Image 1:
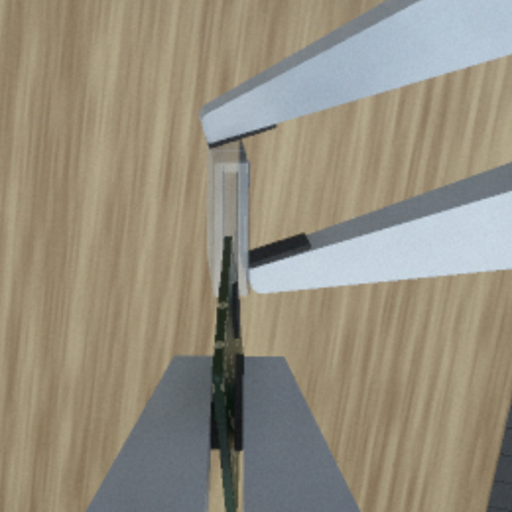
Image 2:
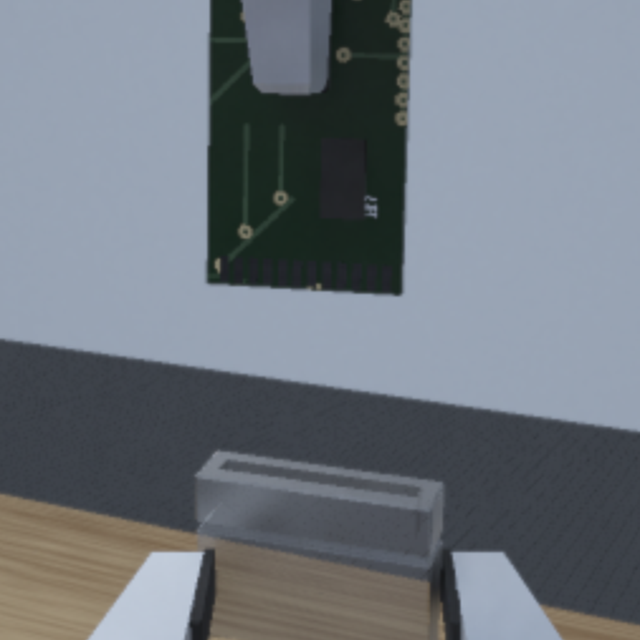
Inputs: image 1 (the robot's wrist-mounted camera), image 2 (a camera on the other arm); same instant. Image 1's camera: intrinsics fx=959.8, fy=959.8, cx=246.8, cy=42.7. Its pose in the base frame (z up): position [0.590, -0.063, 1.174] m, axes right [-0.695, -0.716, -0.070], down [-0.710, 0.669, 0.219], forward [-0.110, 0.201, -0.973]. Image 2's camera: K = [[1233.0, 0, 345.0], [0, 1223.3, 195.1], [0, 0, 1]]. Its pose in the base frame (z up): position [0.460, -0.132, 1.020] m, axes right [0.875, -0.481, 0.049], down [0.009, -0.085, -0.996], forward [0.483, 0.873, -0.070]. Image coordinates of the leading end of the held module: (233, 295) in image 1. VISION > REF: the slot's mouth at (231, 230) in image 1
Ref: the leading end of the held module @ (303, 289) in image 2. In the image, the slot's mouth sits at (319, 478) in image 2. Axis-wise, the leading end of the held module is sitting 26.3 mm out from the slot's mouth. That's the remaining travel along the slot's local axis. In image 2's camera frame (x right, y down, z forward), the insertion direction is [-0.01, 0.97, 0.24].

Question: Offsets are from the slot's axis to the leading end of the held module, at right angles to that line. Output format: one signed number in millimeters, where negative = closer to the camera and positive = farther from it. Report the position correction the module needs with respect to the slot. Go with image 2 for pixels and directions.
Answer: -2.6

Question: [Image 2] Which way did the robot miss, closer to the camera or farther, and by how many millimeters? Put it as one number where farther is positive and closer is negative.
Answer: +2.6 mm

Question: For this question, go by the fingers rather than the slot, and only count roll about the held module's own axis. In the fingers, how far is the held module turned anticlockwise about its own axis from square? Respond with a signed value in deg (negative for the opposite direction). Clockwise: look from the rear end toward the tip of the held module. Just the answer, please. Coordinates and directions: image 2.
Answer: 5

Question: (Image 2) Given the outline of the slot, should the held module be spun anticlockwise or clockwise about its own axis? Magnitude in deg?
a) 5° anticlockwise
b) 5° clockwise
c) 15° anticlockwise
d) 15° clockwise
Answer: b

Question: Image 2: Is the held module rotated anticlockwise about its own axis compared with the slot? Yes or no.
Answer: yes

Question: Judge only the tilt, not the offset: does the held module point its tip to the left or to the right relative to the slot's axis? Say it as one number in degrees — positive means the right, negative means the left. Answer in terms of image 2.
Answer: -1

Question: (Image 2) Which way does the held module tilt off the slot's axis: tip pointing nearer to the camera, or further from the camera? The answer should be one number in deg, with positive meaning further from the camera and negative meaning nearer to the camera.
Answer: -7

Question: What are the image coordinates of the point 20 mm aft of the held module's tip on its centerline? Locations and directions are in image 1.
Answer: (230, 348)

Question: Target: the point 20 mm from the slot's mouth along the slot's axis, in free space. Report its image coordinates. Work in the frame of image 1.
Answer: (239, 268)

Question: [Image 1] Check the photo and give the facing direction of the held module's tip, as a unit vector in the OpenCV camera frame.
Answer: [0.02, -0.23, 0.97]

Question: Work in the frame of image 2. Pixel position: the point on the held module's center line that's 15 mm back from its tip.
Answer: (306, 177)

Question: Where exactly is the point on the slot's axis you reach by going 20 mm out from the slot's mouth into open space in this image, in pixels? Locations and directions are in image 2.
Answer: (320, 340)

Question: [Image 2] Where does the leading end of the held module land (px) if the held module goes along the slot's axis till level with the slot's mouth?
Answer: (303, 469)

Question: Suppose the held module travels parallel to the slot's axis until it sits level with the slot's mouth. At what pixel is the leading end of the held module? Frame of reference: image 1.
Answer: (223, 242)

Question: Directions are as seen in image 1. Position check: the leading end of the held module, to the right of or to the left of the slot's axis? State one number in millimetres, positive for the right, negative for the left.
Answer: -2.3

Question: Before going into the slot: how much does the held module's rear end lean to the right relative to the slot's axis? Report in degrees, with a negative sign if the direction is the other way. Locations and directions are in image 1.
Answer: -7

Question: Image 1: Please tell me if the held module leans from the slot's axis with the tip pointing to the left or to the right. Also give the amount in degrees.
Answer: right, 7°
